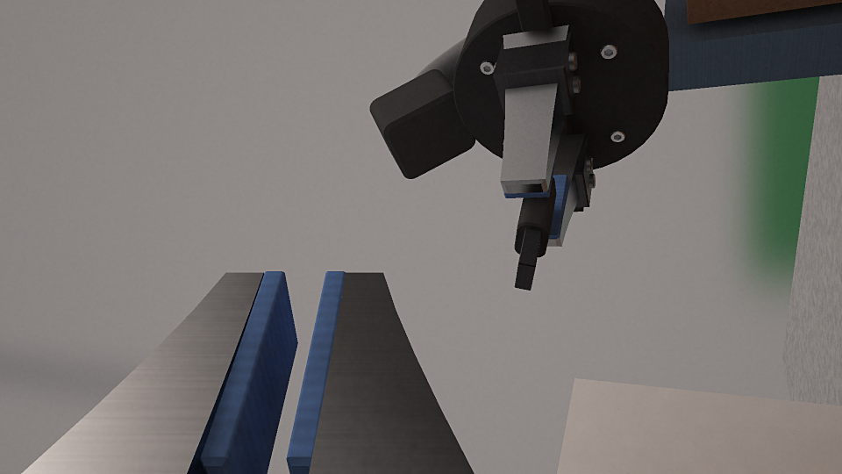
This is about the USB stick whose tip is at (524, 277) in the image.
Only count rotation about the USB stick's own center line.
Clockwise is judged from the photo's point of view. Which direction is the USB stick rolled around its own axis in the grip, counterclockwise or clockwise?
clockwise

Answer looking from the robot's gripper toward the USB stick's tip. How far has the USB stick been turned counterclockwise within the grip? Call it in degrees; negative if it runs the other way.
+17

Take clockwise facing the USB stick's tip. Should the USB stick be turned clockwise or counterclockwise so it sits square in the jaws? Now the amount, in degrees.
counterclockwise, 17°
